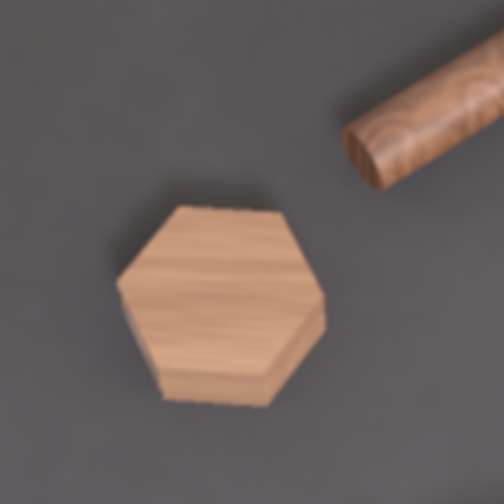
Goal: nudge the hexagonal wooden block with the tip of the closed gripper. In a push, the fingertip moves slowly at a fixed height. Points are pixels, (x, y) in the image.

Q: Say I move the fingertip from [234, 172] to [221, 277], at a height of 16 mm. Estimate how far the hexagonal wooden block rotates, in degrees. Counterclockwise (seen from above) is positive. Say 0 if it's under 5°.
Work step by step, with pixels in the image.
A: In the image, it goes mostly down.
The center of mass is at [222, 305]. Projected to the push's height, it's at [221, 300].
The push's line passes through the center of mass.
Pushing down, through the center of mass, slides it with almost no turn.
Answer: 0
